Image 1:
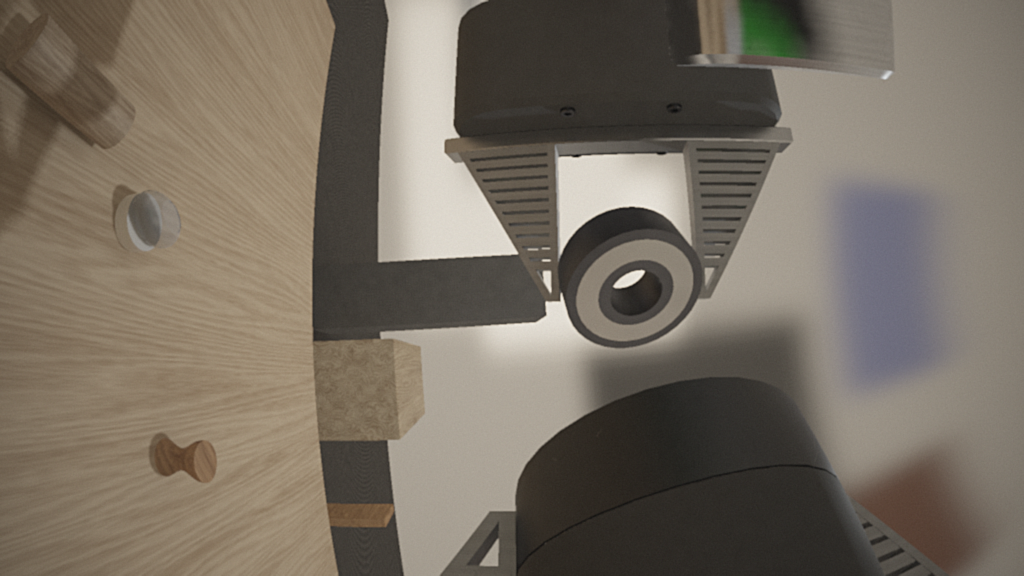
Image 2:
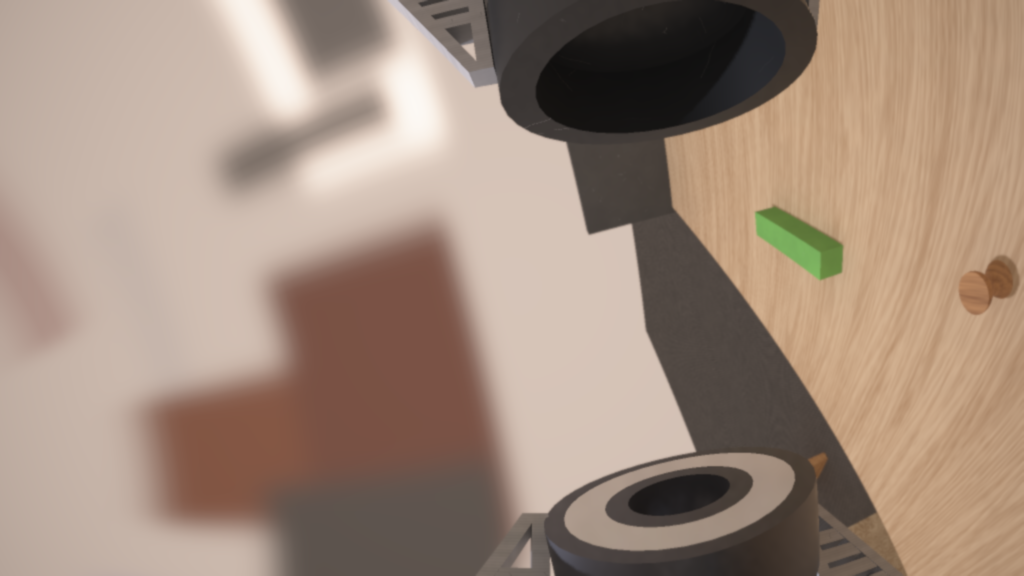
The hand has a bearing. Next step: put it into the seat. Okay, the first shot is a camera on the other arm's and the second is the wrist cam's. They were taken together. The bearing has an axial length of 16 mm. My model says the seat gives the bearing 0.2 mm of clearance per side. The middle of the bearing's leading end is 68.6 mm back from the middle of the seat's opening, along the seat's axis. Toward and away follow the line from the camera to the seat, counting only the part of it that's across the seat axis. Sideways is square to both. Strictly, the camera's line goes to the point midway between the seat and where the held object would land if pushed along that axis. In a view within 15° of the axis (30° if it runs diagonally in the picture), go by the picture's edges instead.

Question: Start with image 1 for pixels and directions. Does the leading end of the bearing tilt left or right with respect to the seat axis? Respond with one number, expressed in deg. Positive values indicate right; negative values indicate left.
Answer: 2

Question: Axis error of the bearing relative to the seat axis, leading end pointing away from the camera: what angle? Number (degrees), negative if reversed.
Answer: 5

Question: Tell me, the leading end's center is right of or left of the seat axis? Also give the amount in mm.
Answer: 8 mm right

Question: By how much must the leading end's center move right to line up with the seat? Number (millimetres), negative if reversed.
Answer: -8
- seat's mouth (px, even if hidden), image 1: (666, 486)
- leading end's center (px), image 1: (636, 294)
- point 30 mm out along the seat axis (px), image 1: (636, 381)
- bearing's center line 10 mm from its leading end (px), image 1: (627, 276)
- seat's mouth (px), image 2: (663, 81)
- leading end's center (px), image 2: (678, 493)
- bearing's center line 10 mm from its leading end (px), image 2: (686, 545)
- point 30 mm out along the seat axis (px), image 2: (704, 248)
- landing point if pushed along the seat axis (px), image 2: (613, 86)
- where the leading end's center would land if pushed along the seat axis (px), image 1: (709, 481)
